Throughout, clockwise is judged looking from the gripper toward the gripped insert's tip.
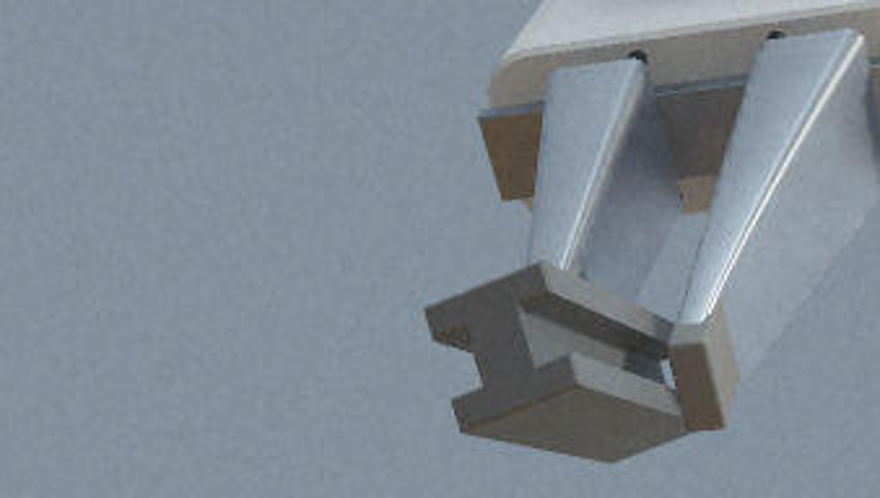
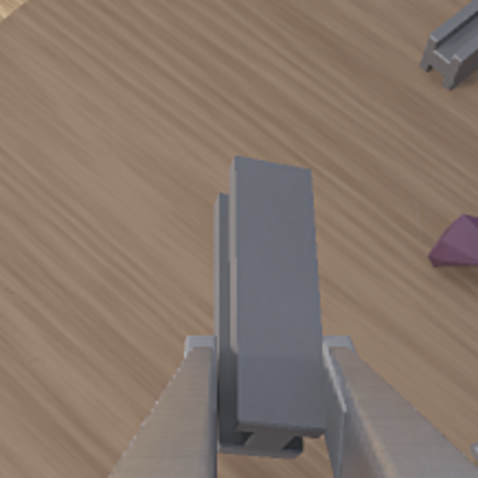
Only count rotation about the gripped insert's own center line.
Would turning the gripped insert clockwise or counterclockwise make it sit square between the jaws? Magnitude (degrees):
15 degrees counterclockwise

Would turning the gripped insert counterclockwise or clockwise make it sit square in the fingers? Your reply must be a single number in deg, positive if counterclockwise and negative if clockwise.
+15
